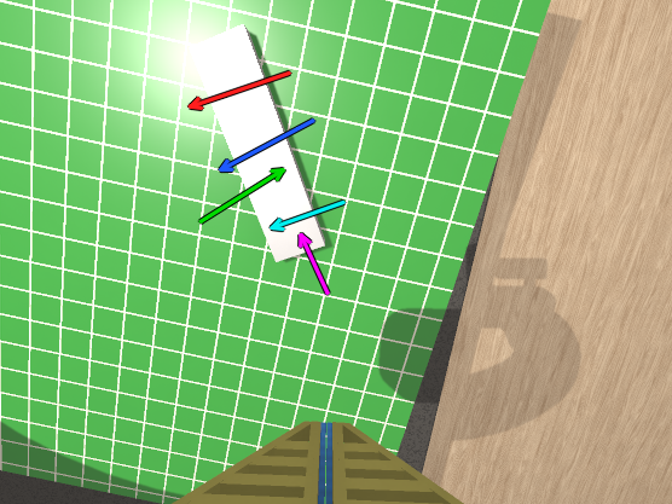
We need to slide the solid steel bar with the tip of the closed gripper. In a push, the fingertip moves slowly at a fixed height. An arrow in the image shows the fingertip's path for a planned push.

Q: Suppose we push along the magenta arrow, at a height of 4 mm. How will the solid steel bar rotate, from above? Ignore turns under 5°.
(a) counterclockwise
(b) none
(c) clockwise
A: b
